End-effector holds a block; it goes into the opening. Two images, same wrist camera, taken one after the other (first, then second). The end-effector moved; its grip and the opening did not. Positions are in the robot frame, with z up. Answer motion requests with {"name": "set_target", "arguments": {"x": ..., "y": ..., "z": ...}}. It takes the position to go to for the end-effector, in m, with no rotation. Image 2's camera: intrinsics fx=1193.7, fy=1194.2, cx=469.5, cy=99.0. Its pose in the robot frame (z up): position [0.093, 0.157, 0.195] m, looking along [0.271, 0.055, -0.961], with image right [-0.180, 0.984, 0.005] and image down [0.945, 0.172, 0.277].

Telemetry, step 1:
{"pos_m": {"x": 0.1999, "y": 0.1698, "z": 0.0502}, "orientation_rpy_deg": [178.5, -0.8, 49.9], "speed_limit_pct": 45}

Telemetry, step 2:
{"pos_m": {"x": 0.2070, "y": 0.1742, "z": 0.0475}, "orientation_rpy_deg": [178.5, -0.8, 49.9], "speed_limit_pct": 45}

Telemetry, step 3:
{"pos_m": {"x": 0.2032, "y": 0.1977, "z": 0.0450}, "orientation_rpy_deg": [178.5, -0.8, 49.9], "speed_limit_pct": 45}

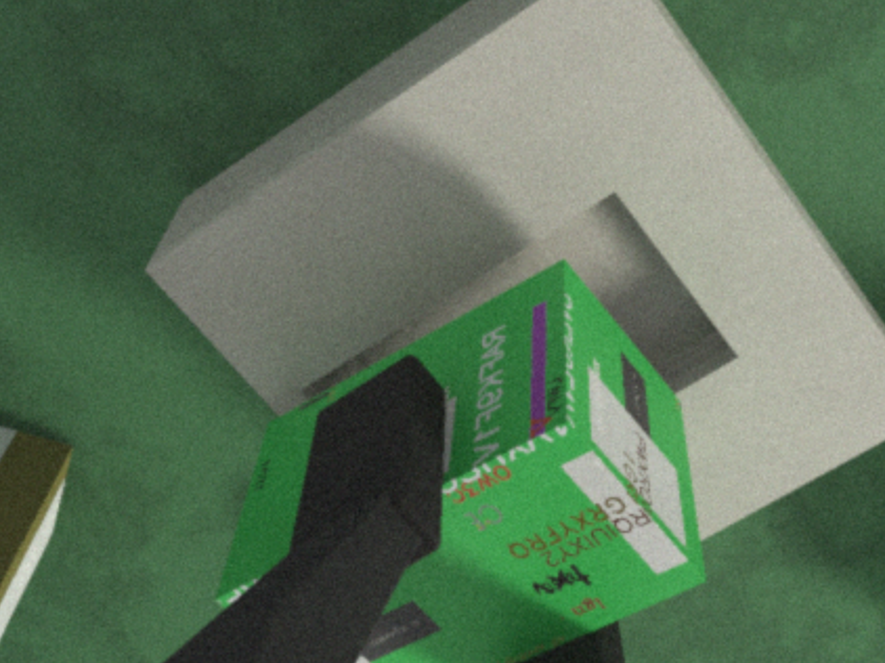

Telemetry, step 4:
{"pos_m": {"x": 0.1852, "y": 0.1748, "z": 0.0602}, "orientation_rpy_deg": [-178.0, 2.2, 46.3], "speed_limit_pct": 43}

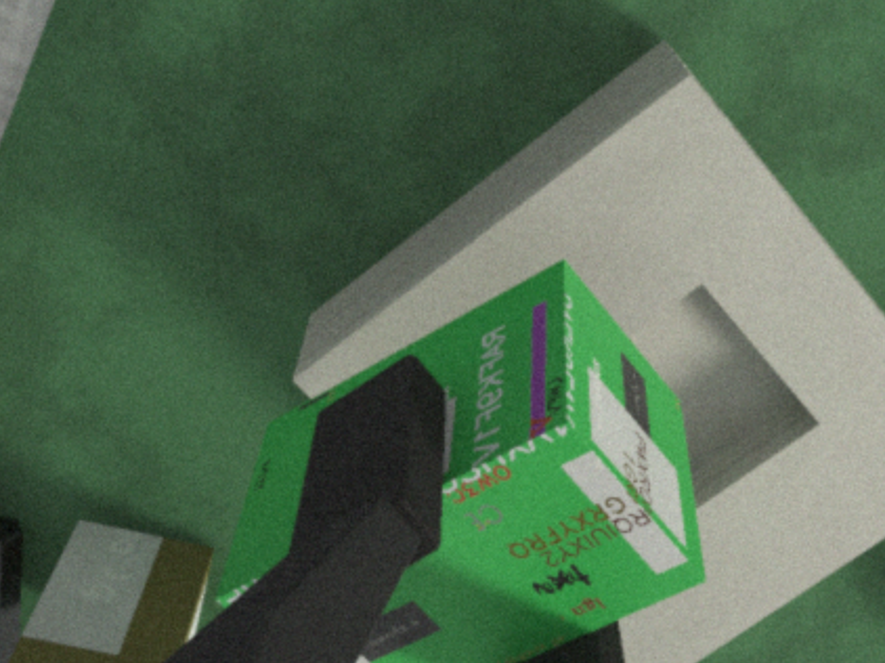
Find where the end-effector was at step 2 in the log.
{"x": 0.2070, "y": 0.1742, "z": 0.0475}
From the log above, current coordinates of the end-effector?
{"x": 0.1852, "y": 0.1748, "z": 0.0602}
